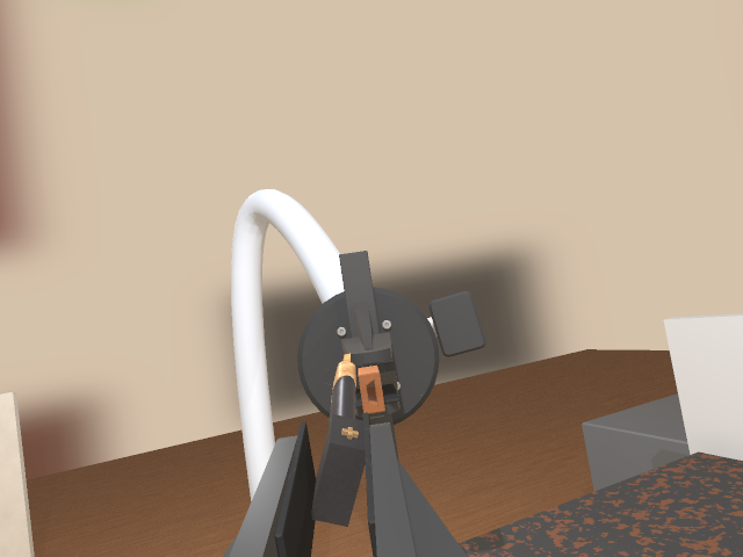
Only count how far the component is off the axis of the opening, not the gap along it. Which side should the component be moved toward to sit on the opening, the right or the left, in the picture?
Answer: right
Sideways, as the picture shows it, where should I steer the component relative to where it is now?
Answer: Further right
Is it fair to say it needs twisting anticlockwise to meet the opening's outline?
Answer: Yes
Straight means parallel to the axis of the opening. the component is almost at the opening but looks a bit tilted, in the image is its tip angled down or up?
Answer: its tip is angled up.
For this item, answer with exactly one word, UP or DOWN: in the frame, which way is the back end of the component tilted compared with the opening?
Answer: DOWN
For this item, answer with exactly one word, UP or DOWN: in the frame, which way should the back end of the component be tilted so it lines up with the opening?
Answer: UP
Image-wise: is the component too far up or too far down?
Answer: Too far up
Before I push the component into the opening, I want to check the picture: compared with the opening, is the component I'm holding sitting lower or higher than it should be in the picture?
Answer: higher
